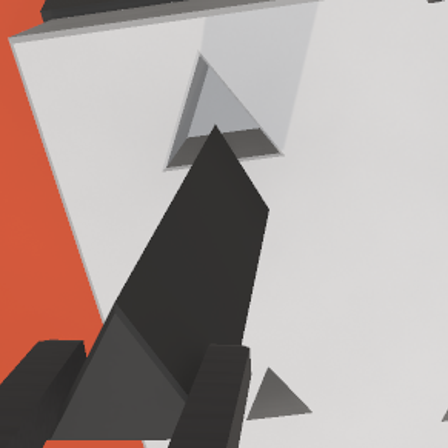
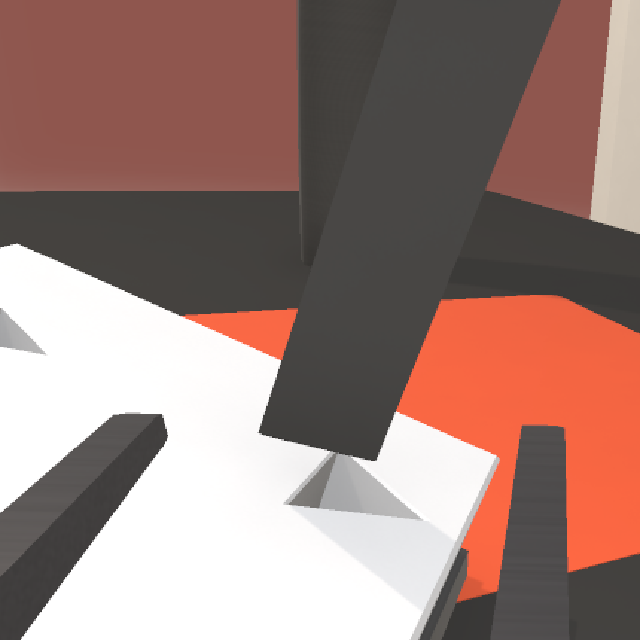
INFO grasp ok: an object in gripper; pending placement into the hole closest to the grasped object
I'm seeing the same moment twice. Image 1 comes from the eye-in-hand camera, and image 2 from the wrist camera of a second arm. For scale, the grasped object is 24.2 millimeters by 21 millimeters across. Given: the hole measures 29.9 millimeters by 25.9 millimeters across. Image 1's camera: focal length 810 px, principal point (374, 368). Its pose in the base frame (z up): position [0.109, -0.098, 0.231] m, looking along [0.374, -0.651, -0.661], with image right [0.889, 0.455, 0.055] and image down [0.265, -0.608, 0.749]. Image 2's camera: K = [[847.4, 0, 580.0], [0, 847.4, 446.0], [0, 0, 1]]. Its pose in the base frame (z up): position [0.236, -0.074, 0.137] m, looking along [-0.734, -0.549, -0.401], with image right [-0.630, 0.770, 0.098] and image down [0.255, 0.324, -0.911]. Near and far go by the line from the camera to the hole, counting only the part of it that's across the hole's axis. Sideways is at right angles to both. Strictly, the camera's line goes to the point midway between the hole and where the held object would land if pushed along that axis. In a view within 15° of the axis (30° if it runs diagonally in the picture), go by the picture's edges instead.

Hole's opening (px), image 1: (215, 127)
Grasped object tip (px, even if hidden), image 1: (219, 180)
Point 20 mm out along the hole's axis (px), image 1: (201, 149)
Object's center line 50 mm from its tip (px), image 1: (189, 252)
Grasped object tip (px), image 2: (318, 432)
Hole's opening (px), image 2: (353, 487)
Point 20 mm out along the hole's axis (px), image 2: (381, 411)
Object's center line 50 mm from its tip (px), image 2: (395, 218)
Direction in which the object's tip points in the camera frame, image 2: [-0.42, 0.80, 0.43]
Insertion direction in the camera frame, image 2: [-0.40, 0.83, 0.40]
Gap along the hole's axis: 9 mm
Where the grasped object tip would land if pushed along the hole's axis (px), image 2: (306, 467)
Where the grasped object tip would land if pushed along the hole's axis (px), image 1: (224, 169)
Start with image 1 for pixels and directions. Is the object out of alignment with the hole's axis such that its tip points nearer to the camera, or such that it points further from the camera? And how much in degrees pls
Further, 2°
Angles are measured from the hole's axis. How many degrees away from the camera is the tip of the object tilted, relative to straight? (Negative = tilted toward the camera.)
2°
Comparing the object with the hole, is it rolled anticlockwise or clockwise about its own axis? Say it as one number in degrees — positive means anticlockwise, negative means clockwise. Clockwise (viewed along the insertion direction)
-9
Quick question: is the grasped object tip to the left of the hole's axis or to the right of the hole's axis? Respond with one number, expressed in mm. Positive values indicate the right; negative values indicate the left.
7
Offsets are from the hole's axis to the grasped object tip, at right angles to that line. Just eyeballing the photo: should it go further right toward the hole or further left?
It should go further left.
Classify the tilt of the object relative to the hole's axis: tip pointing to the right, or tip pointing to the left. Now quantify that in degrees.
Left, 1°
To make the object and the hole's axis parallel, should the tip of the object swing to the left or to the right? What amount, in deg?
Right, 1°
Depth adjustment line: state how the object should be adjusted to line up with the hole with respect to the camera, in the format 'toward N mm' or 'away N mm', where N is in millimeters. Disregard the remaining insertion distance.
toward 8 mm
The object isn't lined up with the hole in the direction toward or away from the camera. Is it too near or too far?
Too far
